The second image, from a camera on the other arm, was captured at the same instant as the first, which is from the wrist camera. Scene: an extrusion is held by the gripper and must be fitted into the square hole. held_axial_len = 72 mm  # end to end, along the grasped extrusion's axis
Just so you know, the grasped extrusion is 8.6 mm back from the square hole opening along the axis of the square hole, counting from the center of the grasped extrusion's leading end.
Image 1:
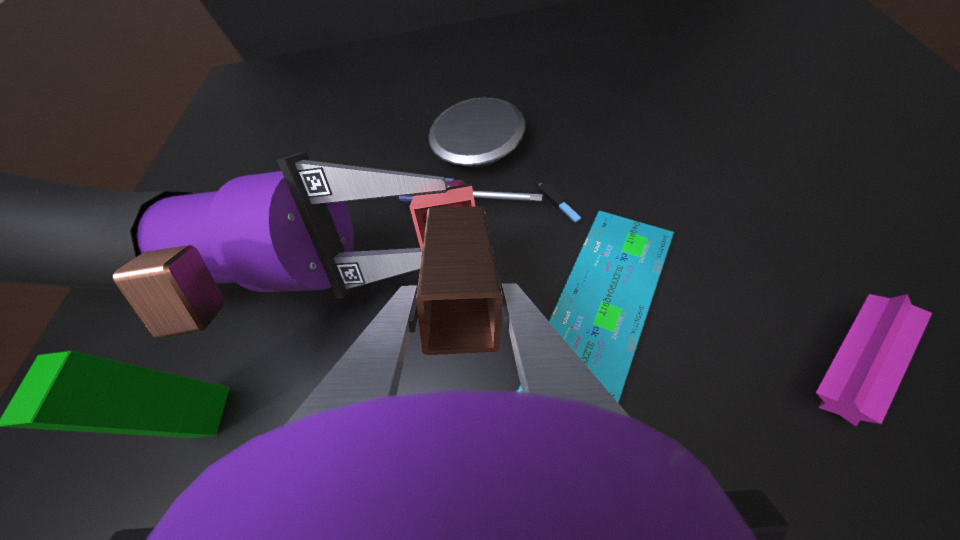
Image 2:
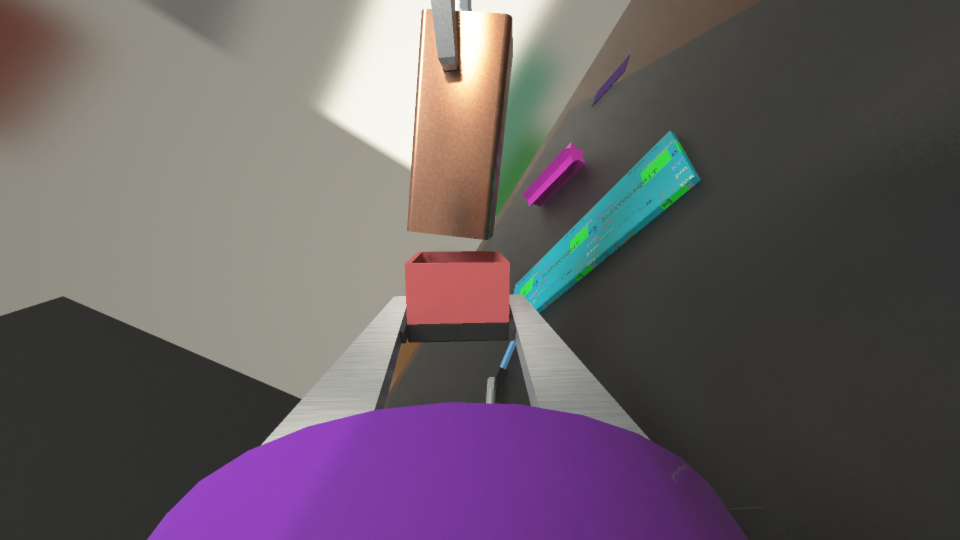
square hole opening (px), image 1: [447, 231]
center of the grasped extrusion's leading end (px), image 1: [456, 232]
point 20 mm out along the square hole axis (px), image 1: [447, 245]
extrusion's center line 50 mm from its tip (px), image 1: [459, 288]
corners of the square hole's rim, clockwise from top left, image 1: [413, 209], [470, 199], [479, 251], [426, 259]
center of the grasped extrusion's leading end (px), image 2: [453, 233]
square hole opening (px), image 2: [458, 256]
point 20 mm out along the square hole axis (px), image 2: [457, 204]
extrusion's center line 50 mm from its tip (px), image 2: [465, 100]
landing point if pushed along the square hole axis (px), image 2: [454, 254]
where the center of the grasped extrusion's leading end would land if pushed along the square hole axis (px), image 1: [456, 226]
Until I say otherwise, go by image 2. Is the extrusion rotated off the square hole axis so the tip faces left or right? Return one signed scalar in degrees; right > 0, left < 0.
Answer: -6
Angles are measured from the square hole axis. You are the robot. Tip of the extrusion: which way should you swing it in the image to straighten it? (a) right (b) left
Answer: a
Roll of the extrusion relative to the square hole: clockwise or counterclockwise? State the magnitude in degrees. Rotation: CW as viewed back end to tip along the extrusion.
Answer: clockwise, 9 degrees
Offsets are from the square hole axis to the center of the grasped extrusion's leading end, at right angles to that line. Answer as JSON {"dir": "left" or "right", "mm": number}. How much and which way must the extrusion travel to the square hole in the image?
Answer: {"dir": "right", "mm": 1.6}
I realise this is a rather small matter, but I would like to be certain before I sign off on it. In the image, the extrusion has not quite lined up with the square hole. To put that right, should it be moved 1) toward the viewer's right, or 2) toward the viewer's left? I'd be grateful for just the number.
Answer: 1
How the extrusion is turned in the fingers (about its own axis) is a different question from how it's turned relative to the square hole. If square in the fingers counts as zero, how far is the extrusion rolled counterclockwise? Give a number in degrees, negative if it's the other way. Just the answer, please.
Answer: 0
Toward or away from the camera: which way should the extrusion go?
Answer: Toward the camera
